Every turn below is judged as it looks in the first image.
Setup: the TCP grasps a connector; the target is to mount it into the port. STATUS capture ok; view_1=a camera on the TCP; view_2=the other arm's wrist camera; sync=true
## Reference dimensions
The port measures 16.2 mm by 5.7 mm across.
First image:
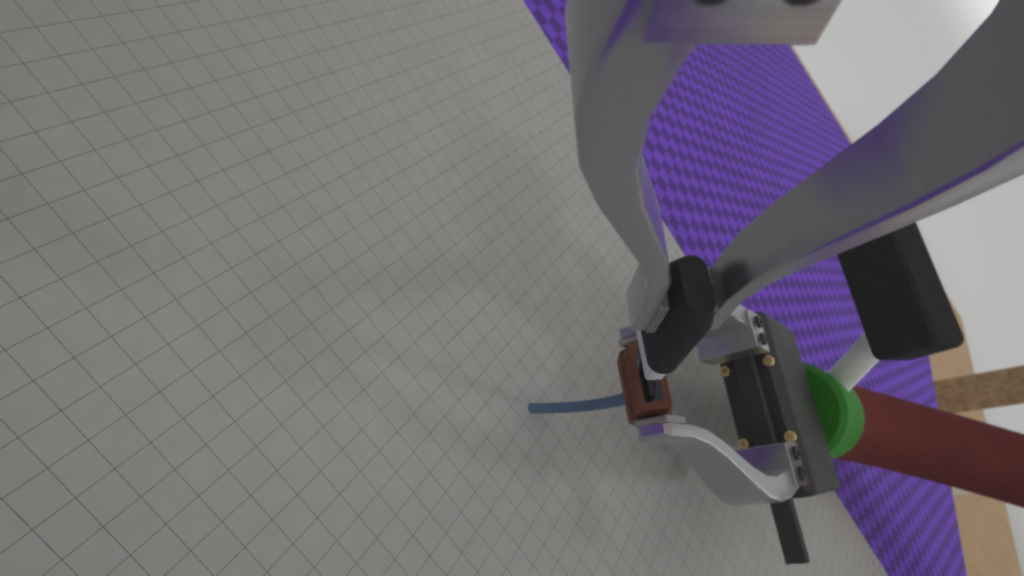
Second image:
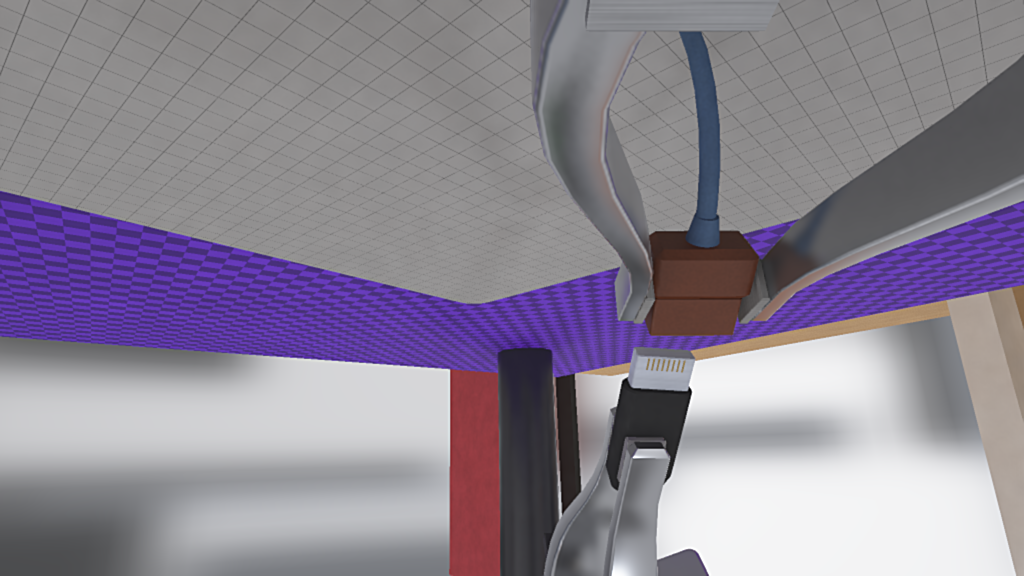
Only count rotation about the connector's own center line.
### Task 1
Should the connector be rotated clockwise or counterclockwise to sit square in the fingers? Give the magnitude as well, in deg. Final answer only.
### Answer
clockwise, 3 degrees
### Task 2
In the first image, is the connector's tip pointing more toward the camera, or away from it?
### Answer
away
